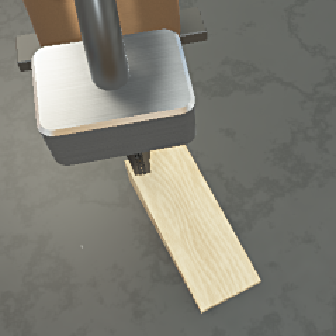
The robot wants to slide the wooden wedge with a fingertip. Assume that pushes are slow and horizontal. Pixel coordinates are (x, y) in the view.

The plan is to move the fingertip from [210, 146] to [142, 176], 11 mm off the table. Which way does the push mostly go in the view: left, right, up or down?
left

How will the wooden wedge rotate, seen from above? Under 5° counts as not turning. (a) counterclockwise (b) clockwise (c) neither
a
